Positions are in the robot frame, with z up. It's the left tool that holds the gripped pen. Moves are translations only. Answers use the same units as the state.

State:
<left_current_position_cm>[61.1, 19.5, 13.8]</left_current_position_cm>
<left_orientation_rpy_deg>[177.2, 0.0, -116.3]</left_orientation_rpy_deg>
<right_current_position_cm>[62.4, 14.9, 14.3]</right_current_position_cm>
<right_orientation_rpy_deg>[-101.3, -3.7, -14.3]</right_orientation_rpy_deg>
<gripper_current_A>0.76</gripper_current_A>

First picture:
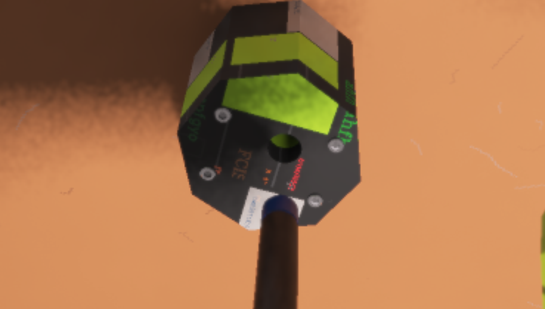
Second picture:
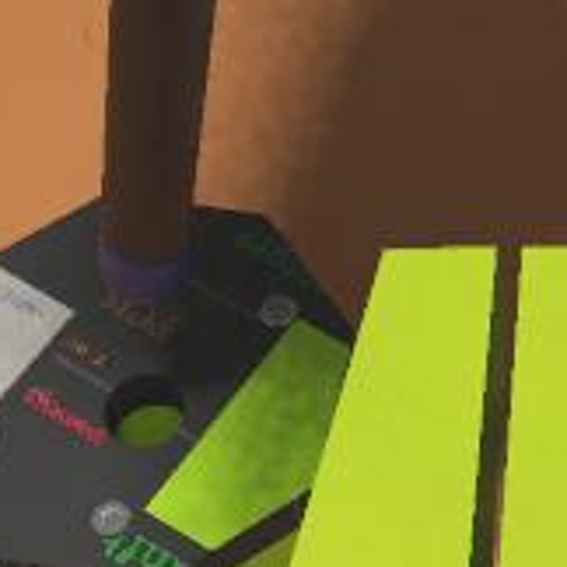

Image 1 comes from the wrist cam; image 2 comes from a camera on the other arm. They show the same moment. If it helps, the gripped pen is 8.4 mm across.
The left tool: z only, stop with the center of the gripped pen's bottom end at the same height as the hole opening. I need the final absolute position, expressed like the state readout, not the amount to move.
[61.1, 19.5, 10.5]
